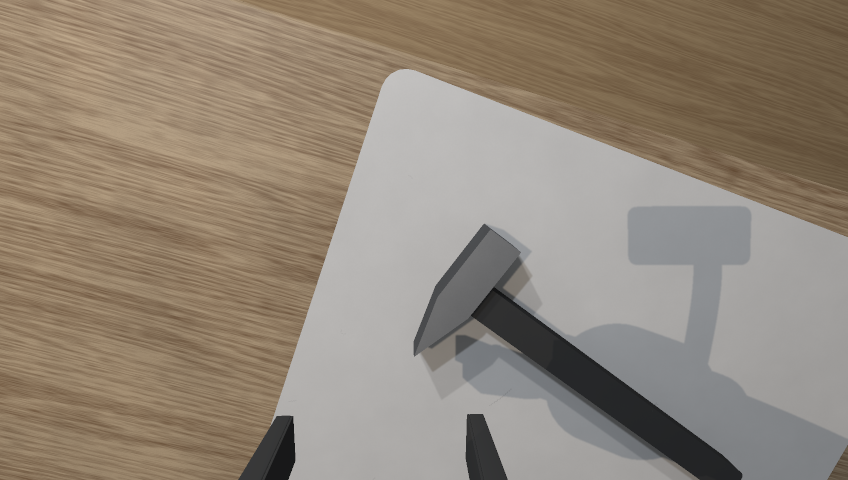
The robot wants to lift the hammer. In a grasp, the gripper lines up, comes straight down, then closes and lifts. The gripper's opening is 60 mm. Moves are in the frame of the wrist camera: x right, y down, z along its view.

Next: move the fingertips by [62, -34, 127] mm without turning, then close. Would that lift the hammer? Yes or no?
No
